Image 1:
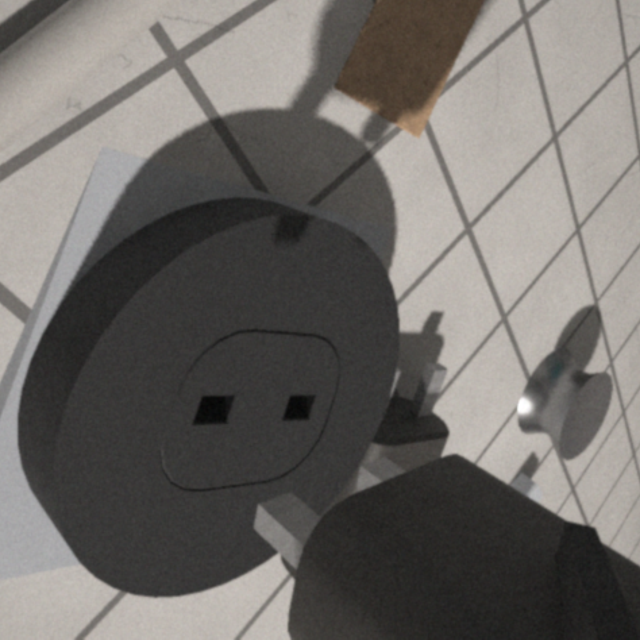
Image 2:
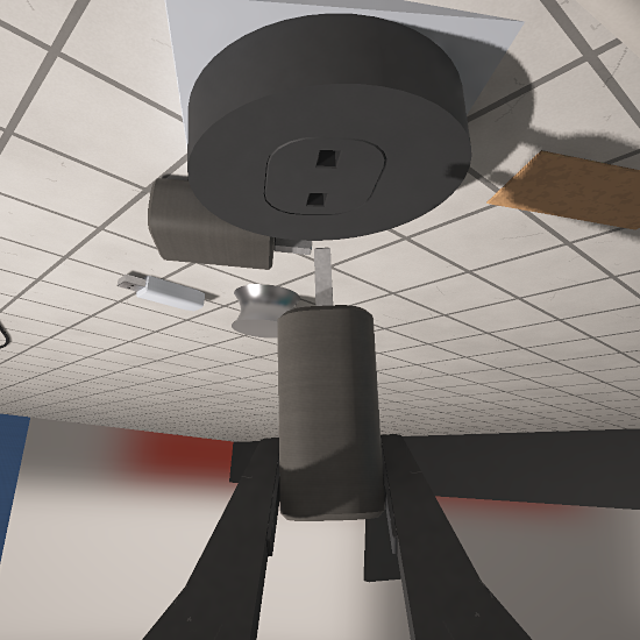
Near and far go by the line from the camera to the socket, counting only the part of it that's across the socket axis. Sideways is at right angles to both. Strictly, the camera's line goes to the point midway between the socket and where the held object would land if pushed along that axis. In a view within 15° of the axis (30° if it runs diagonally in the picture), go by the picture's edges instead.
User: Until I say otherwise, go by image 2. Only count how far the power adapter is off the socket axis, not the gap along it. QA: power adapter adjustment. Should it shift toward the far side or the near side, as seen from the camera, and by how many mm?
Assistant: Far side, 5.8 mm
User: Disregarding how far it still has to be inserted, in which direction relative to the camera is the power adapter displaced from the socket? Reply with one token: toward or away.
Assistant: toward
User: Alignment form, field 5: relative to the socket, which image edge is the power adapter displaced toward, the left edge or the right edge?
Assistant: Left edge
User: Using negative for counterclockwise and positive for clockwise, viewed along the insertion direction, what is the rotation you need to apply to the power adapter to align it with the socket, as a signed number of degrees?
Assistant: +10.7°
